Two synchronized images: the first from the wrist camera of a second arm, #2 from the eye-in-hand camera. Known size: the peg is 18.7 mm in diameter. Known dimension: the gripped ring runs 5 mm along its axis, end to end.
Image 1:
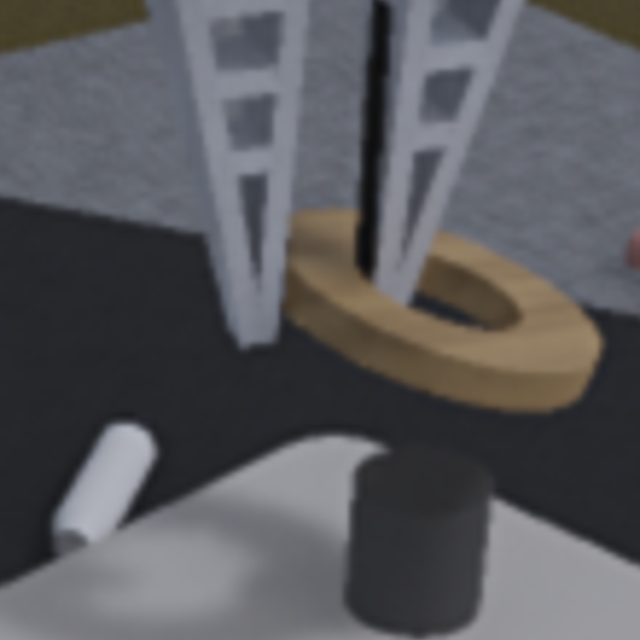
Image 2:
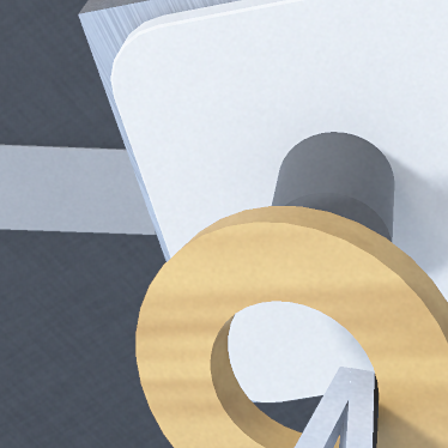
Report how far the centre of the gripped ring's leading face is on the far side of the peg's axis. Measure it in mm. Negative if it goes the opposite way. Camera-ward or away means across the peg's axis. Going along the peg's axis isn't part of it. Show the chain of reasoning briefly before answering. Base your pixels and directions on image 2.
Image 2: leading end at (308, 360), peg at (327, 248)
Image 1: leading end at (423, 324), peg at (423, 480)
Let g be the gap along the axis, d the offset away from image 2's camera, and s the offset to the right in image 2
s ≈ -0.6 mm
In image 2 it looks 14.8 mm out along the axis: 0.54 g + 0.84 d = 14.8
In image 1 it looks 19.9 mm out along the axis: 0.87 g + 0.42 d - 0.26 s = 19.9
Solving: g = 20.6 mm, d = 4.4 mm
Answer: +4.4
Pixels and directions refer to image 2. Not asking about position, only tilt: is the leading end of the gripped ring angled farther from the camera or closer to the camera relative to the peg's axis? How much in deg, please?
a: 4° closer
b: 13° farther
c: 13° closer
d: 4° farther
d
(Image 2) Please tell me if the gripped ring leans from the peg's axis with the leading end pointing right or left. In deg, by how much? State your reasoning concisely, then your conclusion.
Leading end at (308, 360)
10 mm back along its center line: (279, 402)
If it were straight, that would be at (301, 411)
The difference has a component of 23.4 px left
At about 8.13 px/mm, that's 23.4 / 8.13 = 2.9 mm
Its tail end leans asin(2.9 / 10) = 17° that way, so its leading end points right
Answer: Right, 17°
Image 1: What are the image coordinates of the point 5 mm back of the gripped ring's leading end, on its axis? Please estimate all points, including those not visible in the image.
(437, 290)
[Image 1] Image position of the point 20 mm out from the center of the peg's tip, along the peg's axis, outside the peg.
(435, 343)
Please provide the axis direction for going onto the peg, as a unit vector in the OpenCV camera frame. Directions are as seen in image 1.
[0.00, 0.81, 0.58]
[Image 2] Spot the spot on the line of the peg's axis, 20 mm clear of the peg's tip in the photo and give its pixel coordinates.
(317, 331)
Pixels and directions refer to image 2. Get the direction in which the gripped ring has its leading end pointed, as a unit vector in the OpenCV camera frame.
[0.27, -0.32, 0.91]
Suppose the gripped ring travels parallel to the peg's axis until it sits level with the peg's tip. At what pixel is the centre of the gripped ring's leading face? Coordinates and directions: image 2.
(320, 272)
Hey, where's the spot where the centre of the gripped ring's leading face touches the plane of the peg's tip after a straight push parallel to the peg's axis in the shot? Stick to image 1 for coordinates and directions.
(411, 464)
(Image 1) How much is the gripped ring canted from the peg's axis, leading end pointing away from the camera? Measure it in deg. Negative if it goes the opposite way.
-5
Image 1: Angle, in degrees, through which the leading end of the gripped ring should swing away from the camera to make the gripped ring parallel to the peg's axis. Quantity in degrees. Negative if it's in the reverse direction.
+5
